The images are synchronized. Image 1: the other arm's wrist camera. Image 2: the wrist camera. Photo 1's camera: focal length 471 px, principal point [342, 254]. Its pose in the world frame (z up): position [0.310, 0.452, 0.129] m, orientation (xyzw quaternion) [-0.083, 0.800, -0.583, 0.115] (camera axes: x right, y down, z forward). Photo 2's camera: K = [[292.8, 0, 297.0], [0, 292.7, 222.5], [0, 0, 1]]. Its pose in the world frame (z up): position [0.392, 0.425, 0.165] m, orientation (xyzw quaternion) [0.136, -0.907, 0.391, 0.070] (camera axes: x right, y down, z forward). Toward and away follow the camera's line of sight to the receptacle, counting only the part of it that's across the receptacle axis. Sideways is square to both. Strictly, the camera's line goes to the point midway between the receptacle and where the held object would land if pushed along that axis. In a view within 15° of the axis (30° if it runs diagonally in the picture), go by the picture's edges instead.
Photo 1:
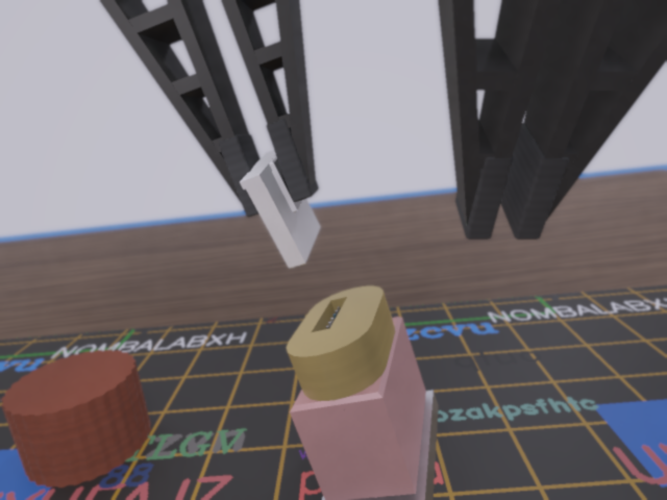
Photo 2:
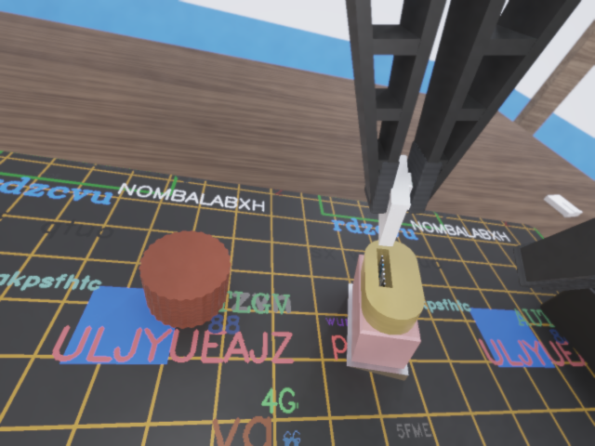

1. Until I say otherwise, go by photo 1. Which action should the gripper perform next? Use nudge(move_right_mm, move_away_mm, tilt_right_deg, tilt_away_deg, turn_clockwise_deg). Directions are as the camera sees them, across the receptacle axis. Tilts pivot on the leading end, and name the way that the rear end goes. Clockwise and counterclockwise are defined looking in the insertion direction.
nudge(0.1, -7.1, 7, 11, -1)
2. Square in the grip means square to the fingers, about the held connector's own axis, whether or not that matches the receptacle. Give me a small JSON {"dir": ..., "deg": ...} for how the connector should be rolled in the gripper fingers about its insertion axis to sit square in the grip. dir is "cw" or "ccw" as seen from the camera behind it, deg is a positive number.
{"dir": "ccw", "deg": 9}
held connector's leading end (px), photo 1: [306, 247]
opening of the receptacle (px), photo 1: [330, 313]
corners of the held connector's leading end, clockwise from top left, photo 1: [306, 232], [321, 227], [306, 264], [289, 269]
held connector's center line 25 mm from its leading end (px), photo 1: [265, 167]
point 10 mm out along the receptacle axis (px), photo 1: [318, 280]
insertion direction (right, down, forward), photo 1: [0.31, 0.92, 0.23]
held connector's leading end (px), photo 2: [385, 224]
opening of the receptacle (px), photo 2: [384, 266]
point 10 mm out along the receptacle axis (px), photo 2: [389, 251]
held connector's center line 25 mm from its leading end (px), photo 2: [398, 181]
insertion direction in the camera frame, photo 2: [0.00, 0.74, 0.68]
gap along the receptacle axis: 18.4 mm
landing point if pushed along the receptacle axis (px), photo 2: [376, 254]
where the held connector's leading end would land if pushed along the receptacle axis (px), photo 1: [327, 305]
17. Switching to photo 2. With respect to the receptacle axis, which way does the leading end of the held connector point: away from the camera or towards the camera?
away
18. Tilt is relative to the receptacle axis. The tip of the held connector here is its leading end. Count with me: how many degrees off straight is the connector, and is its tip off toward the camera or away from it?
13 degrees, away from the camera.
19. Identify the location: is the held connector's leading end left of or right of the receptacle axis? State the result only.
left
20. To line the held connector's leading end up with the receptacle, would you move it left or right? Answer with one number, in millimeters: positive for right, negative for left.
4.4
